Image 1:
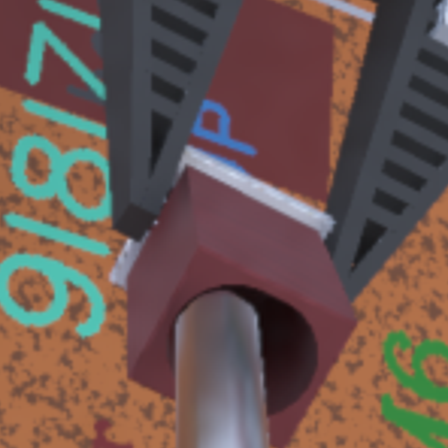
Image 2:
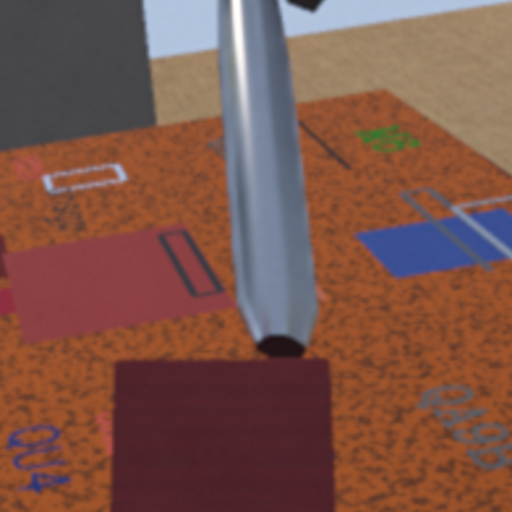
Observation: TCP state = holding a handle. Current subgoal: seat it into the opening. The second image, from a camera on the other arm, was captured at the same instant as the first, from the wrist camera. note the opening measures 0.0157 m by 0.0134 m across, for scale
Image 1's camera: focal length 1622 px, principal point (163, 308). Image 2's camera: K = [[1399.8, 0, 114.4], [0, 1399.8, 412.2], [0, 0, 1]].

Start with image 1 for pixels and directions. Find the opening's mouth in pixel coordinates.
(242, 352)

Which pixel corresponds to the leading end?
(215, 307)

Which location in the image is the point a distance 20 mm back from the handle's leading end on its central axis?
(220, 413)

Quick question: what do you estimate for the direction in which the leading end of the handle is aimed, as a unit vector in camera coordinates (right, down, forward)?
[0.01, -0.46, 0.89]

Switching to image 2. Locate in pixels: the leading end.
(281, 348)

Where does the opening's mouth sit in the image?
(221, 395)

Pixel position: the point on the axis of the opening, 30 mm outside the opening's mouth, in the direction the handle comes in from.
(220, 116)

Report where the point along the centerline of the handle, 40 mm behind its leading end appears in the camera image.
(251, 31)

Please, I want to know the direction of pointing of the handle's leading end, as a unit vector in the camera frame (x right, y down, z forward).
[0.01, 0.84, -0.54]

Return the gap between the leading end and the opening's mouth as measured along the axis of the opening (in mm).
2.8 mm

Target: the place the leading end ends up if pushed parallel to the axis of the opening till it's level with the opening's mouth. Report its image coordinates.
(281, 377)

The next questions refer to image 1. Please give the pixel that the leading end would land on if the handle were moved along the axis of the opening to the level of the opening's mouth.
(214, 299)

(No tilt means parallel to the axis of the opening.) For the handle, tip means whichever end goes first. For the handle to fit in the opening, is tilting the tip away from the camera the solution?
Yes

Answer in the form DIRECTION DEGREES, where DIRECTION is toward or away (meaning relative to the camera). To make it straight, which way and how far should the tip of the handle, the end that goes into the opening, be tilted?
away 9

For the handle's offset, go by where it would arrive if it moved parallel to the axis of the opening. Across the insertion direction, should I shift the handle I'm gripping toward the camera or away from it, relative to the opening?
I should shift it away from the camera.

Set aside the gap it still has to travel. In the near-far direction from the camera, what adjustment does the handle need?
Move it farther from the camera.

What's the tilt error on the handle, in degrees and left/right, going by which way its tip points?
3° right

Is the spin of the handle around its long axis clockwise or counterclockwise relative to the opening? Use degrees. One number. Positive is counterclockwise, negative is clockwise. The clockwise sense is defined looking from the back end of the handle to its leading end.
44

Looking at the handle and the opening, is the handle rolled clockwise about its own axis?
No
